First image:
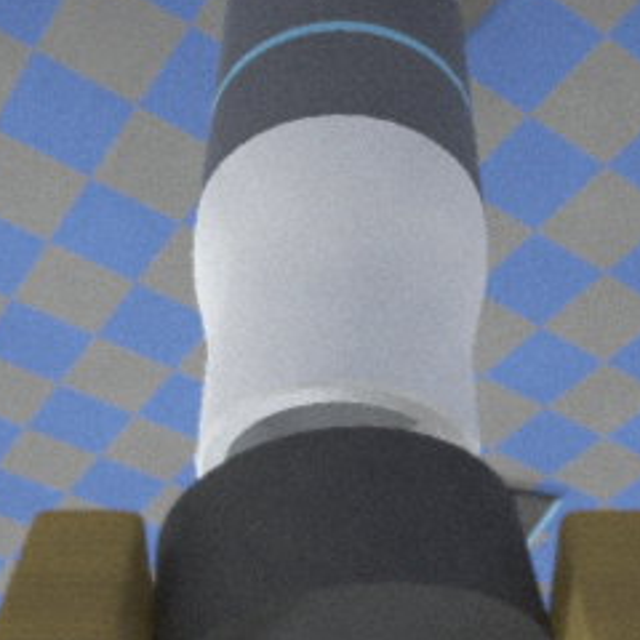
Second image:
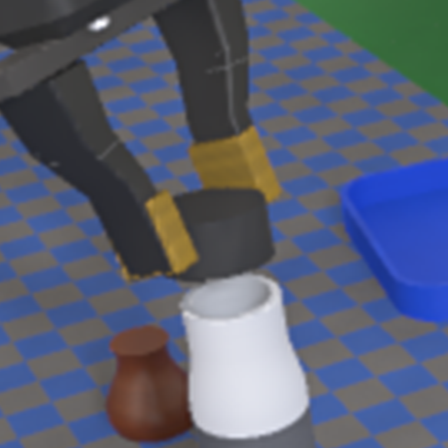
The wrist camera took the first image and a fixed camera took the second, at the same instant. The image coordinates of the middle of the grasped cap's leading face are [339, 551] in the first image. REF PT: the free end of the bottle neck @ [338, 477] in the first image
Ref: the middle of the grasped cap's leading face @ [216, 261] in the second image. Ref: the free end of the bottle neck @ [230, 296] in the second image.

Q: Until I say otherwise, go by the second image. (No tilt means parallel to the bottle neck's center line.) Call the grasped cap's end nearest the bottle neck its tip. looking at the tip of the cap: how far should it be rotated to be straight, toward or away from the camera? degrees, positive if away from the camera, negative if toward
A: +8°
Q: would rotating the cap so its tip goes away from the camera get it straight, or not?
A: yes
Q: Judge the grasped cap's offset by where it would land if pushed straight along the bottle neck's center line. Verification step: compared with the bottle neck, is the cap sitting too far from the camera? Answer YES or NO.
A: YES
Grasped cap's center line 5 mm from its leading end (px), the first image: [345, 601]
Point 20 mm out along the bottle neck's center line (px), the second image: [217, 224]
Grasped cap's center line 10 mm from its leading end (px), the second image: [209, 222]
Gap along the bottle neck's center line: 9 mm
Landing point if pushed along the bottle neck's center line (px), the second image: [222, 294]
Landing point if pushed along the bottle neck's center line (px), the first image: [340, 460]
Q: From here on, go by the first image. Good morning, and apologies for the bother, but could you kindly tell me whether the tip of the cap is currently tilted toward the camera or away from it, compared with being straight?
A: Away
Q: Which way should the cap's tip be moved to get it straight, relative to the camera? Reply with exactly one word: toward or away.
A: toward
